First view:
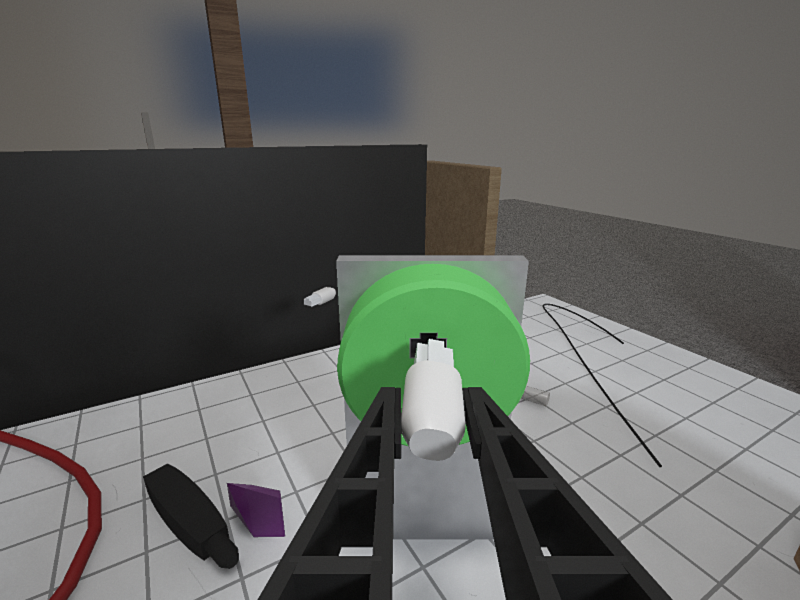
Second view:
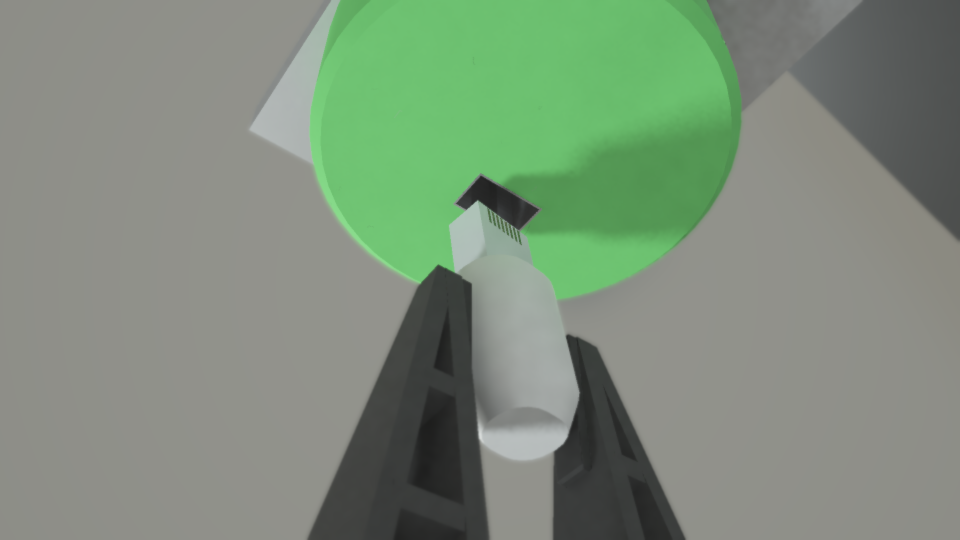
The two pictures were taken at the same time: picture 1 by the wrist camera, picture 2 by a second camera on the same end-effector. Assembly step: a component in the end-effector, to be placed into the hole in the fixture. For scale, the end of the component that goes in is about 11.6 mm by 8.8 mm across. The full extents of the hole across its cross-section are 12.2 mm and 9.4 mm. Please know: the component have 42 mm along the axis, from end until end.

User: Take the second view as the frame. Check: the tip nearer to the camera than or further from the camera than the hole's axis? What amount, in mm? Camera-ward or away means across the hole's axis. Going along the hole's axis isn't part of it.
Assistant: 0.0 mm
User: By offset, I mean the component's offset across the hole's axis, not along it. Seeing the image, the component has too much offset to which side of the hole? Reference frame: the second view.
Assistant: The left
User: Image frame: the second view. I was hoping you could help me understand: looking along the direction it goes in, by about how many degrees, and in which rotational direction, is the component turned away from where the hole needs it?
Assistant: 9.3° clockwise
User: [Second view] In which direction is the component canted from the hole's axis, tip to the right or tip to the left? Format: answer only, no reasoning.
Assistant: Left
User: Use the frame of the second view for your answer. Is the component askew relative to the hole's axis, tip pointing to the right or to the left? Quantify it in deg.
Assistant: 5.7° left
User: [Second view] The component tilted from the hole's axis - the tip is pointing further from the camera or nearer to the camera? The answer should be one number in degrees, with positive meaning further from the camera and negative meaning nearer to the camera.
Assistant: 0.4
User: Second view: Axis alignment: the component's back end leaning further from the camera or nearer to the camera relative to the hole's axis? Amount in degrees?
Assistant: 0.4° nearer
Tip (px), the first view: [433, 354]
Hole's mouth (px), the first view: [428, 348]
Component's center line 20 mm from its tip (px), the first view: [432, 391]
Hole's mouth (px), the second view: [497, 206]
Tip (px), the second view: [488, 230]
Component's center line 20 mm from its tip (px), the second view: [503, 316]
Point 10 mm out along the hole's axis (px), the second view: [499, 245]
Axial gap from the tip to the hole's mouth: 6.1 mm
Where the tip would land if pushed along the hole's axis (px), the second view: [487, 207]
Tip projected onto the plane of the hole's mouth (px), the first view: [431, 345]
